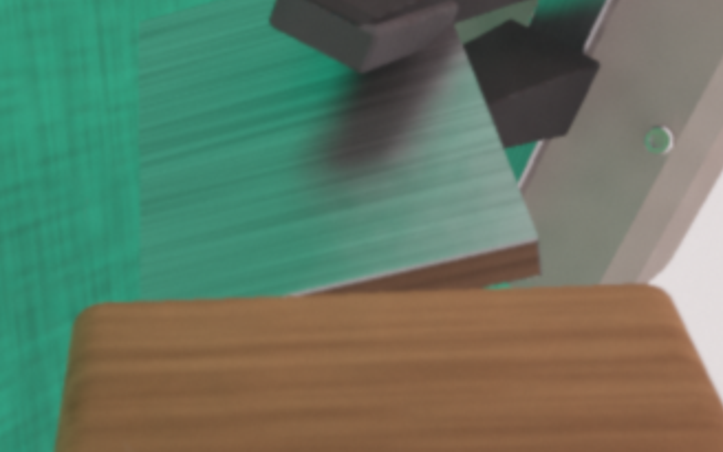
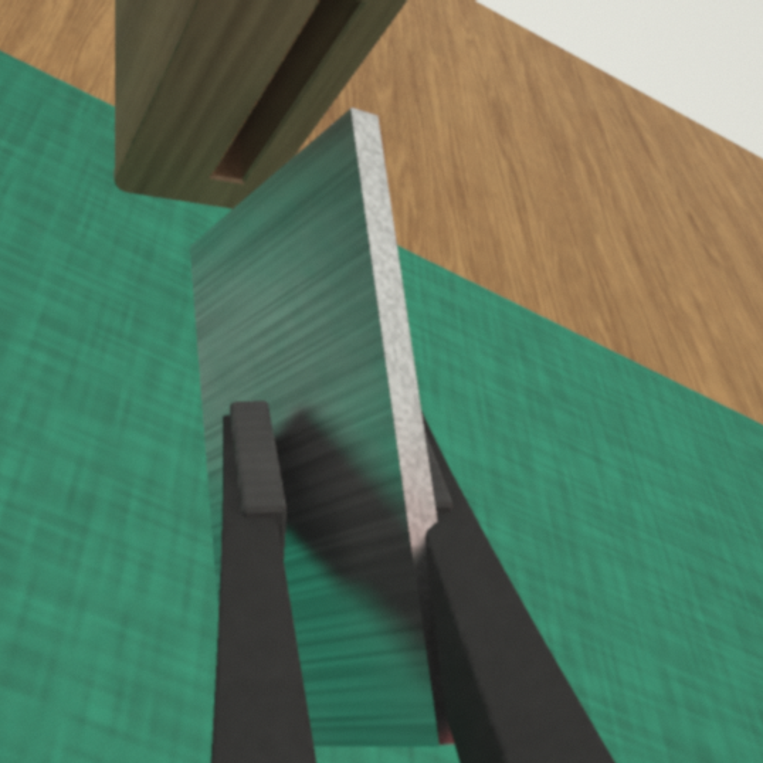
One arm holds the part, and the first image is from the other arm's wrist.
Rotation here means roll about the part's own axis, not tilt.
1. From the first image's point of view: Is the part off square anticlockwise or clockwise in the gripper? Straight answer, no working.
anticlockwise

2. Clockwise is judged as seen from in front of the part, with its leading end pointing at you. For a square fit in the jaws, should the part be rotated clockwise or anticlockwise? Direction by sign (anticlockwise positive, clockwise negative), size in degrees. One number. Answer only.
-31
